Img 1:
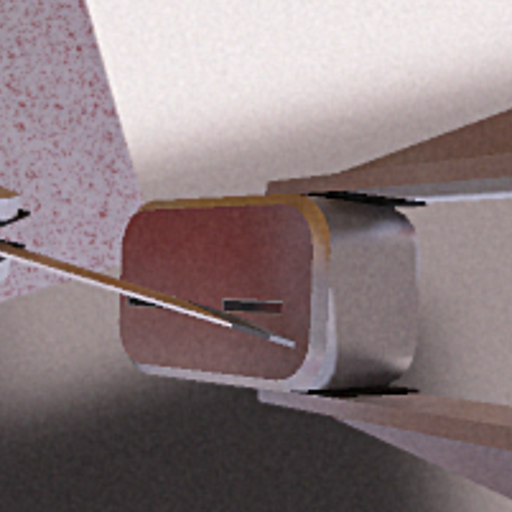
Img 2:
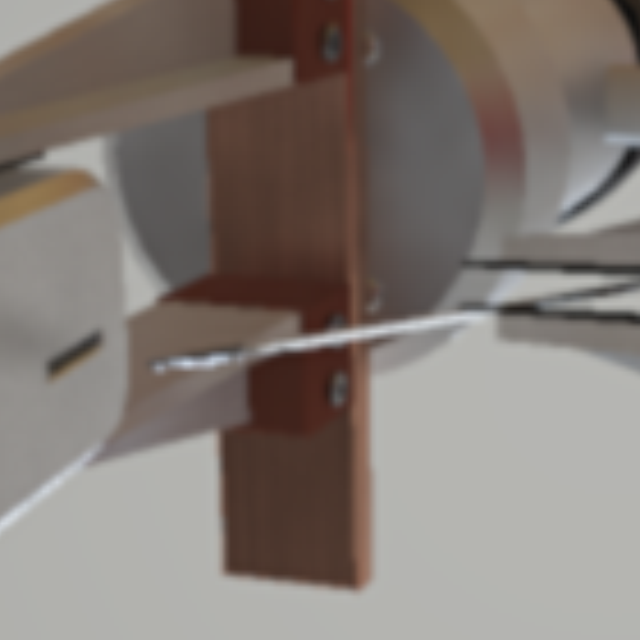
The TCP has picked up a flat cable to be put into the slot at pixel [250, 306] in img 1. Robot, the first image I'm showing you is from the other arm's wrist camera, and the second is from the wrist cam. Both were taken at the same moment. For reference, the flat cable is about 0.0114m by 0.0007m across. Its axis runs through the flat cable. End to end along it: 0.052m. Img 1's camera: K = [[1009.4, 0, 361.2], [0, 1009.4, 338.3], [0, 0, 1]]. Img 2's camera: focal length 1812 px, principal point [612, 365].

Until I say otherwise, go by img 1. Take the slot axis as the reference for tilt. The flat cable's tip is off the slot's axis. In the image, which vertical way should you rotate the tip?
Up

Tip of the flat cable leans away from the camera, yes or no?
No

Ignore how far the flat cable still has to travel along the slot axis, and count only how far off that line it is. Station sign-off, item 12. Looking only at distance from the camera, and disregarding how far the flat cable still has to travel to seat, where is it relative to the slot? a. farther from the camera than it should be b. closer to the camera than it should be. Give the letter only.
b

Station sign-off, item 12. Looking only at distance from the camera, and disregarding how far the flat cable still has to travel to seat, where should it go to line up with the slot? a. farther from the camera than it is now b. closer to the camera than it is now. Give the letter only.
a

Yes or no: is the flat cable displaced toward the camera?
Yes

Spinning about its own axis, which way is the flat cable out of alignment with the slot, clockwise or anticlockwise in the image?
It's out clockwise.

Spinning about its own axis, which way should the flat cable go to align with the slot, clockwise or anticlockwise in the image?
It should go anticlockwise.

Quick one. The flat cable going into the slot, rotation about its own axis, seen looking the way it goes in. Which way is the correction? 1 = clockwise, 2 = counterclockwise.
2

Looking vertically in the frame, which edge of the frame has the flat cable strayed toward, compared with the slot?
The bottom edge
